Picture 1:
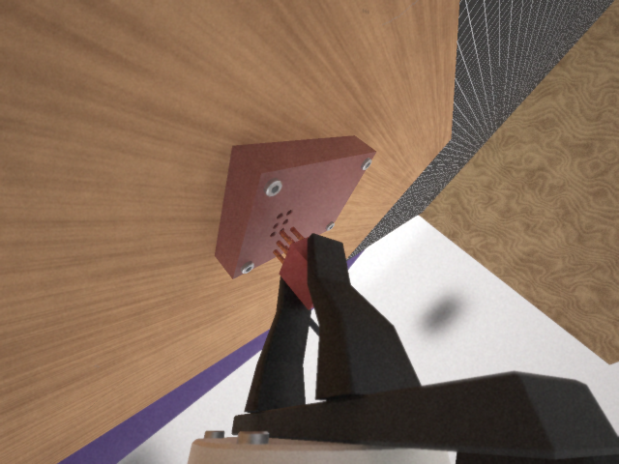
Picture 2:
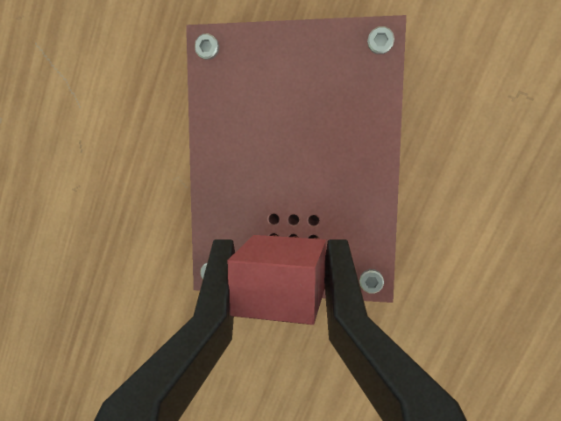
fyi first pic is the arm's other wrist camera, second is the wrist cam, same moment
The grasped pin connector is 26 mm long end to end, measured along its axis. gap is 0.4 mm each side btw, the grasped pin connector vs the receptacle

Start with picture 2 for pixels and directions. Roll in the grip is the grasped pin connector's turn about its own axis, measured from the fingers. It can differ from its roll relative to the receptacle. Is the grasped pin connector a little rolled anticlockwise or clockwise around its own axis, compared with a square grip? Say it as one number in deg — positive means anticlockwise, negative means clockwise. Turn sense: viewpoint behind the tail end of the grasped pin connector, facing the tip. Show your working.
Across its tip, its midline runs from (272, 248) to (319, 251)
Square in the fingers, that would run from (272, 248) to (319, 251)
So it's rolled about 0°
=> 0
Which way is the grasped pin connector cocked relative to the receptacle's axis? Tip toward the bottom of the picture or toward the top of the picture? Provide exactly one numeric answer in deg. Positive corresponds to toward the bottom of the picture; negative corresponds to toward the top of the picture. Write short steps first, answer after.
Tip at (295, 250)
20 mm back along its center line: (276, 281)
If it were straight, that would be at (282, 274)
The difference has a component of 7.2 px toward the bottom of the picture
At about 4.97 px/mm, that's 7.2 / 4.97 = 1.4 mm
Its tail end leans asin(1.4 / 20) = 4° that way, so its tip points toward the top of the picture
=> -4
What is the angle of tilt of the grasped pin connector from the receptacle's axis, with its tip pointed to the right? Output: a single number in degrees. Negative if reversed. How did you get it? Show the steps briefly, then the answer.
Tip at (295, 250)
20 mm back along its center line: (276, 281)
If it were straight, that would be at (282, 274)
The difference has a component of 5.5 px to the left
At about 5.09 px/mm, that's 5.5 / 5.09 = 1.1 mm
Its tail end leans asin(1.1 / 20) = 3° that way, so its tip points to the right
=> +3
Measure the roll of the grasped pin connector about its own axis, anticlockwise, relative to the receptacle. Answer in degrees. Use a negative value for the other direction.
-1
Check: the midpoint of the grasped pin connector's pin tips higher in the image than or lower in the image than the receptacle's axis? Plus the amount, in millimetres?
Lower, 3.7 mm
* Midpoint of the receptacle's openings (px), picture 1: (281, 223)
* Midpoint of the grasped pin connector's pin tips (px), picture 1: (283, 240)
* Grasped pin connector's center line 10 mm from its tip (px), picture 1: (299, 258)
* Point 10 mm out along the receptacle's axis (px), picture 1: (297, 241)
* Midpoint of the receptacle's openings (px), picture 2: (293, 229)
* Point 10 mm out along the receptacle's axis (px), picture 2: (287, 238)
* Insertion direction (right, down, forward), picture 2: [0.16, -0.15, 0.98]
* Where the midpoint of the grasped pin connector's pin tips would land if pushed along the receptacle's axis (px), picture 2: (298, 244)
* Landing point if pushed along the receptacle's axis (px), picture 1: (273, 229)
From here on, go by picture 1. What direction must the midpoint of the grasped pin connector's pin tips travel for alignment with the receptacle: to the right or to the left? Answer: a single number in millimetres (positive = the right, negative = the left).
+3.7
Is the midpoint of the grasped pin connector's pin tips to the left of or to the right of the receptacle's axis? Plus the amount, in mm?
Left, 3.7 mm
